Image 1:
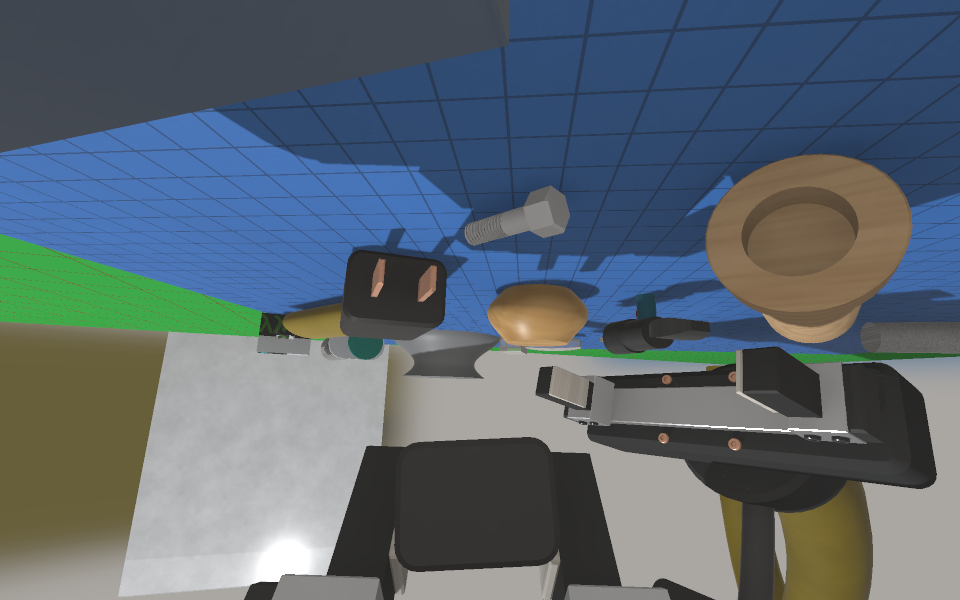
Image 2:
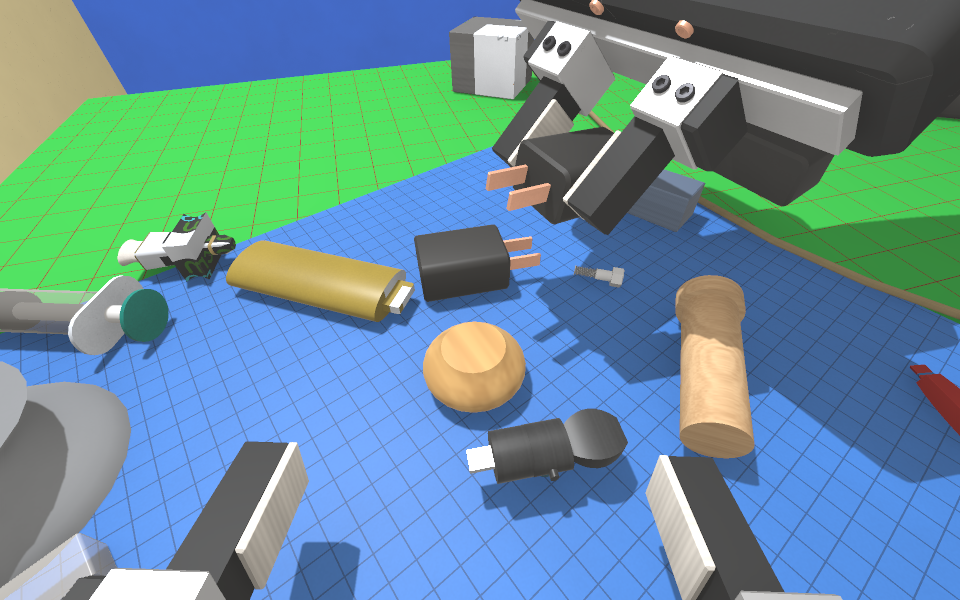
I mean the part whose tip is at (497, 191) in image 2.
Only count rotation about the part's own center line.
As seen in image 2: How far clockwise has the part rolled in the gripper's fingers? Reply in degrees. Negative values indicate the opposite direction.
4
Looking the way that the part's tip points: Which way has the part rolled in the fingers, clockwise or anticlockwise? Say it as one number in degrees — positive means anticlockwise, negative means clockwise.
4
